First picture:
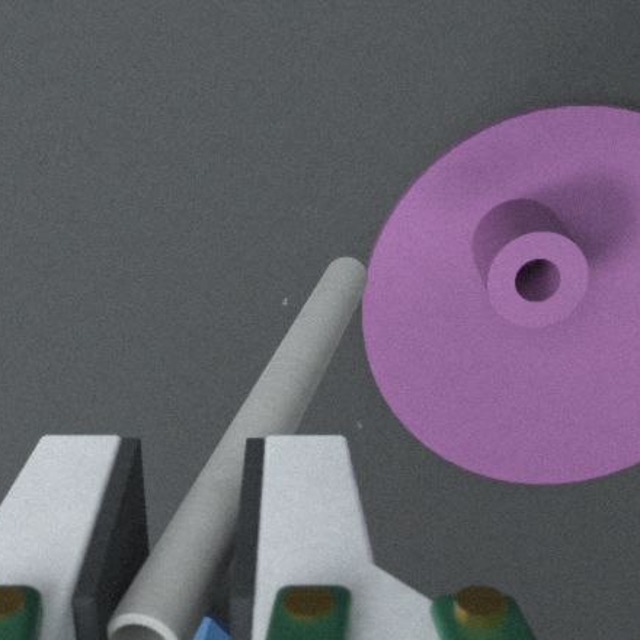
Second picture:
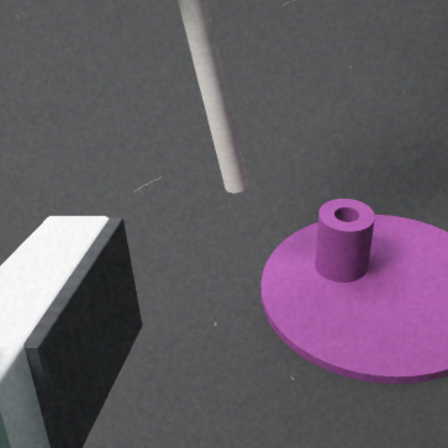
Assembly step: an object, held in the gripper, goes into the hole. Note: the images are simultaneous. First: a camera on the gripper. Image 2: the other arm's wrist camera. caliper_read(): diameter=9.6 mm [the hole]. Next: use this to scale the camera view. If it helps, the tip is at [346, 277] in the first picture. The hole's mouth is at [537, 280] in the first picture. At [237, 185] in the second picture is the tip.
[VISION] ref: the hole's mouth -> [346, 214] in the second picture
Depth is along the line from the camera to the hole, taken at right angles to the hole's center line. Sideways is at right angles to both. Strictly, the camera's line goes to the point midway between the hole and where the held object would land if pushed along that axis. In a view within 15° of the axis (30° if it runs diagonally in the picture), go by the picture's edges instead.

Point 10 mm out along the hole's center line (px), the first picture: [546, 297]
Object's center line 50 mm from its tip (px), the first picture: [293, 374]
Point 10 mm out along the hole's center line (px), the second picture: [349, 192]
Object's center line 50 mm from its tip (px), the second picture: [206, 60]
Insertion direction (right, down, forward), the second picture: [-0.13, 0.81, 0.58]
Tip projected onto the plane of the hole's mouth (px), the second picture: [236, 220]
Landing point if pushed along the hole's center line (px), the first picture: [344, 253]

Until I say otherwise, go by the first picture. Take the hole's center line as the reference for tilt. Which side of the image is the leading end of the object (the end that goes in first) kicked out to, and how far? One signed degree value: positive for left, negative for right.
-10°

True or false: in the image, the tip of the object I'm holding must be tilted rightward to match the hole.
False

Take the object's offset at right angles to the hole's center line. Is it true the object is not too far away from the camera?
Yes

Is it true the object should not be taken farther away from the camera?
No

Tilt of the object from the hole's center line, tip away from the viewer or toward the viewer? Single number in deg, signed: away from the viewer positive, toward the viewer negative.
6

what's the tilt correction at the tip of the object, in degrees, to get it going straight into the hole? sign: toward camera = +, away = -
+6°

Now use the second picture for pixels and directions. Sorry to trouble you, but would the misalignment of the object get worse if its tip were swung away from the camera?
Yes

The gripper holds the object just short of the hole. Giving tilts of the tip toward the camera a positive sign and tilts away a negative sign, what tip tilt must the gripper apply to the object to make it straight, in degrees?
+2°
